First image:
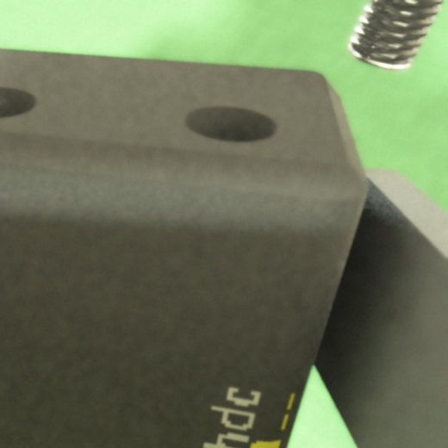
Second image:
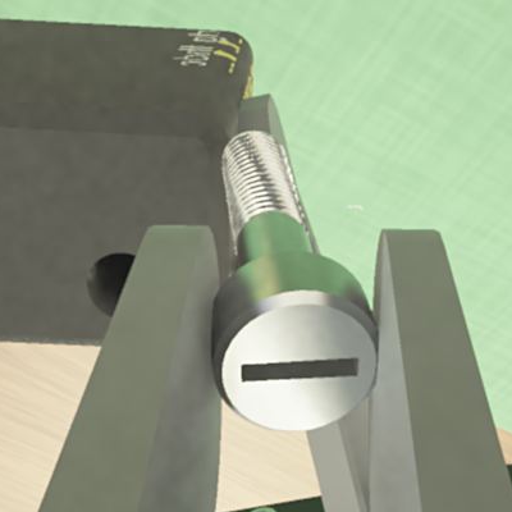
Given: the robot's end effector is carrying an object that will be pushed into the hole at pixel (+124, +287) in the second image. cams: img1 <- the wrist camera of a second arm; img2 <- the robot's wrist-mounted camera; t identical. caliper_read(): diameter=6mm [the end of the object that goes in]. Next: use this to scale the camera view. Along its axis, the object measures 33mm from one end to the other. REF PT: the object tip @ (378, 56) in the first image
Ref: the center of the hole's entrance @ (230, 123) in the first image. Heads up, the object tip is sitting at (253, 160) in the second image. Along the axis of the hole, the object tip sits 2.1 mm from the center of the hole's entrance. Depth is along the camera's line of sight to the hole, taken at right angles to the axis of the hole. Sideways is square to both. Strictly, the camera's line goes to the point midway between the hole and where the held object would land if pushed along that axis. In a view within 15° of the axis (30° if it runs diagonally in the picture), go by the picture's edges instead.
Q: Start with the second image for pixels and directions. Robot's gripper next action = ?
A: Tilt the object's rear end 10 degrees left and 4 degrees to the near side, pivoting on its leading end. Move the object 8.0 mm left and 17.6 mm to the far side. Then slide it straight in.
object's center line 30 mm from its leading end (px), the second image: (293, 340)
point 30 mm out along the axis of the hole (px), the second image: (57, 451)
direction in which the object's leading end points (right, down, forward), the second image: [-0.14, -0.60, 0.79]
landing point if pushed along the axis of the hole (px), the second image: (254, 153)
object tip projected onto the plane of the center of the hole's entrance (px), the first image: (372, 78)

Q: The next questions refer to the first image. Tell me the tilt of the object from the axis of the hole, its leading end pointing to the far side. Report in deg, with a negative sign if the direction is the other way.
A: +5

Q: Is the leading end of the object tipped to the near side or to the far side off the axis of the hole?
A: far side
